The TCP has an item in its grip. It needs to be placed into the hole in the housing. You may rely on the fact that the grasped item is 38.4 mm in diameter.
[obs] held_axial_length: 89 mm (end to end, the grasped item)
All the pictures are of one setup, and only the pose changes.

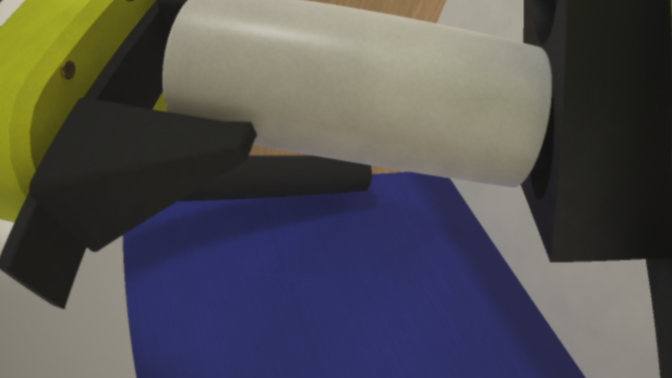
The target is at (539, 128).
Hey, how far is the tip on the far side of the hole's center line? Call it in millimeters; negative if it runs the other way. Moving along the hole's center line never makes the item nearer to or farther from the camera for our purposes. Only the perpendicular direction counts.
-0.6
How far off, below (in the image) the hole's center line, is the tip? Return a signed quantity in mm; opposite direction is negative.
-3.1
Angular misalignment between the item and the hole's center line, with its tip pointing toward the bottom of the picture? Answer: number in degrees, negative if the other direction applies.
9
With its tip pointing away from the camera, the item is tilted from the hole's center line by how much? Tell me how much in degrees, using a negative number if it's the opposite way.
11
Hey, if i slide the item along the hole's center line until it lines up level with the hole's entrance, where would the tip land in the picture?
(539, 117)

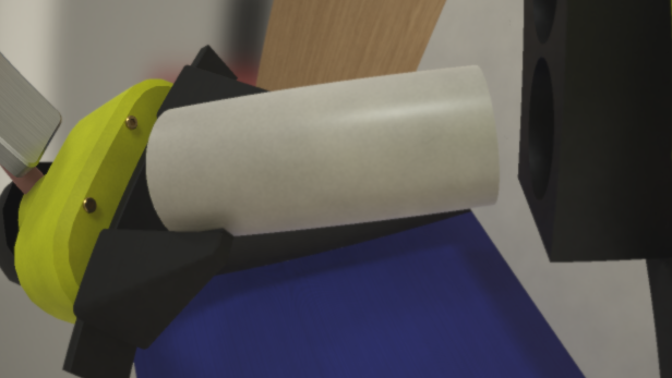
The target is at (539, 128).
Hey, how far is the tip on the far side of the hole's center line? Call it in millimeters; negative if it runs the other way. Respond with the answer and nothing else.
2.1
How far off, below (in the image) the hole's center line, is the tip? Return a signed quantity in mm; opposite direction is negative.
2.1
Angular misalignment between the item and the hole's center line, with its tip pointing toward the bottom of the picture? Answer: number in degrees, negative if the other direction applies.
-8
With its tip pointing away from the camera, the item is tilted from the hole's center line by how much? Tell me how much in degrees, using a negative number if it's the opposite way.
7
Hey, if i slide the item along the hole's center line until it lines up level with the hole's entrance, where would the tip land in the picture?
(537, 136)

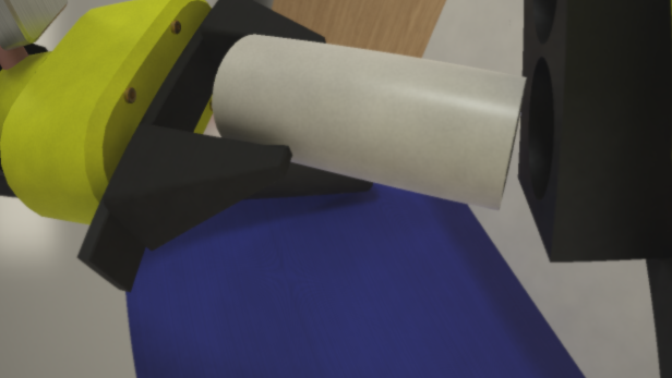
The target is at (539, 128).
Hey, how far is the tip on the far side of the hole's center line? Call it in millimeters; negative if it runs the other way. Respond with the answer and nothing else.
6.0
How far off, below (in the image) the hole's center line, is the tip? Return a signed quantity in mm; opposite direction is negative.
4.5
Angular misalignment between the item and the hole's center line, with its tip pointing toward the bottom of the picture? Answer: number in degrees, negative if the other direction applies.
11
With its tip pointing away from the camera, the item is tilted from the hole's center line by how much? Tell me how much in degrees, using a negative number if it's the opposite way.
-8
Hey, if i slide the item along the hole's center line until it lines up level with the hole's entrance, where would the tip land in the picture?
(535, 144)

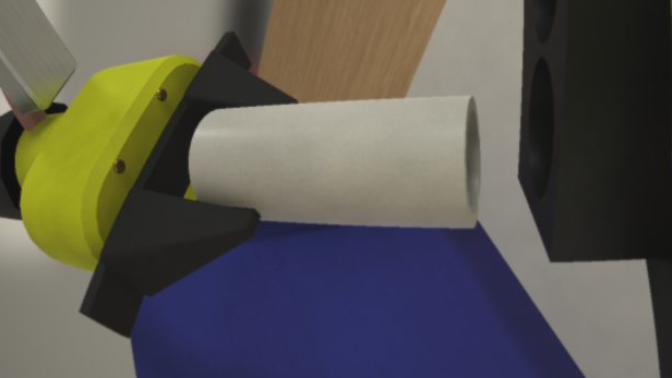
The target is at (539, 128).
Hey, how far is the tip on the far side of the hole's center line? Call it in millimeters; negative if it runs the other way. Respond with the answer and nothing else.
10.0
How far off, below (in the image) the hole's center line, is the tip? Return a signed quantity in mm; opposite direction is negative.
9.7
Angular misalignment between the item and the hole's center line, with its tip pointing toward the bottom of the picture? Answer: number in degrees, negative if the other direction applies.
-2
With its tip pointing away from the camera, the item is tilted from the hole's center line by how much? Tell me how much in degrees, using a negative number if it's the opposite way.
-8
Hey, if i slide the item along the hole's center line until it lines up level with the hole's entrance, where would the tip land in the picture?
(532, 162)

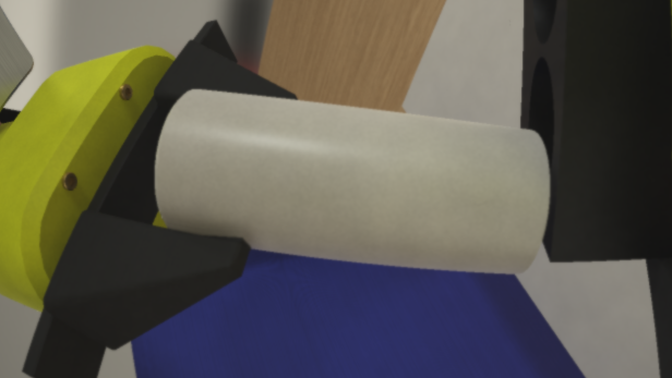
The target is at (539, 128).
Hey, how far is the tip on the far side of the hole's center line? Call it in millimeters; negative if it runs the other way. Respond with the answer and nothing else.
-1.6
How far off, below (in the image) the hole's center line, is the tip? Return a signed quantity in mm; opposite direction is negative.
19.7
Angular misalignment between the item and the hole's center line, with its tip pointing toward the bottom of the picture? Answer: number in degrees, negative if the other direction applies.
6
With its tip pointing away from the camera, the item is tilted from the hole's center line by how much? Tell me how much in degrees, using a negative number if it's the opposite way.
11
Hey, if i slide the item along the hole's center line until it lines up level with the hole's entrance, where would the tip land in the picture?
(539, 201)

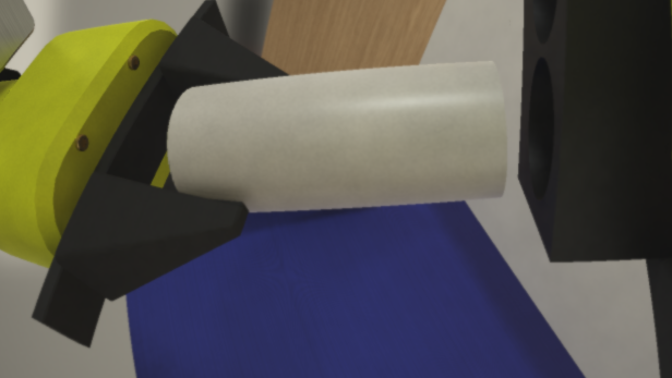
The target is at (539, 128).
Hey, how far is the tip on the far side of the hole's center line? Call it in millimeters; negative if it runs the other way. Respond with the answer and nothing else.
5.8
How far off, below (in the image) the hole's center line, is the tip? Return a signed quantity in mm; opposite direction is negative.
0.5
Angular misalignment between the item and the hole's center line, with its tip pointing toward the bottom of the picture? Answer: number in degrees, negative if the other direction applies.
-5
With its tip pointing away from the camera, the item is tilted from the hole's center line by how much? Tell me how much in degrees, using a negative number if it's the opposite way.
4
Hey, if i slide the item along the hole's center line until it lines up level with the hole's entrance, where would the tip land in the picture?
(535, 130)

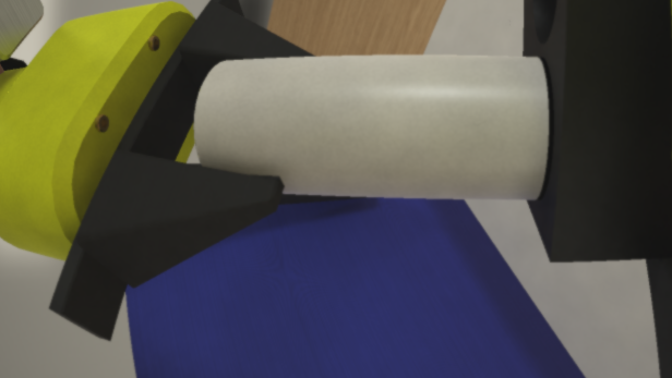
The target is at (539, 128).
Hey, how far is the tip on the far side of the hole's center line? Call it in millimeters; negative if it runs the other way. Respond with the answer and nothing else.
0.0
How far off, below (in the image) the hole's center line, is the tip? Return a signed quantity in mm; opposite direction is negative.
0.0
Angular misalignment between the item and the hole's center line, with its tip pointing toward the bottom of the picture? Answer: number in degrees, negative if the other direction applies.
0
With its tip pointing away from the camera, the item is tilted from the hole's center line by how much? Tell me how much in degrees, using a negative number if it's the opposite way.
0
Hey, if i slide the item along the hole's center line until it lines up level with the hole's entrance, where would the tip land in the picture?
(539, 128)

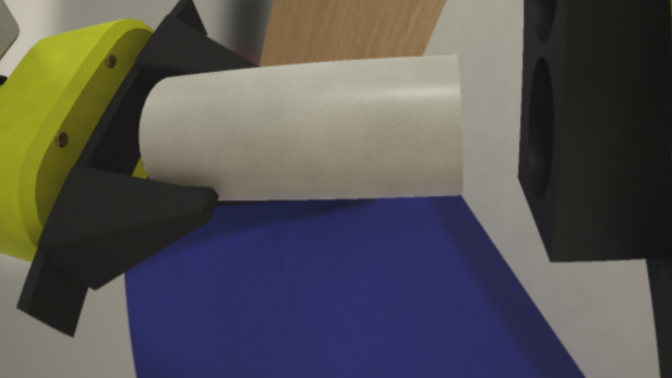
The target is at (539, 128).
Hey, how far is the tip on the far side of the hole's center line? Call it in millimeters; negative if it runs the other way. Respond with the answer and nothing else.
3.2
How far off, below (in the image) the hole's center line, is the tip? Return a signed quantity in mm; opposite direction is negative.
-0.6
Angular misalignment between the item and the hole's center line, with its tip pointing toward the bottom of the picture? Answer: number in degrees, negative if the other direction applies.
-3
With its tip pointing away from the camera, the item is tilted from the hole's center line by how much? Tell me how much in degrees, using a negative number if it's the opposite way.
2
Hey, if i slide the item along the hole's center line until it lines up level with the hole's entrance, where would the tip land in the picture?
(537, 126)
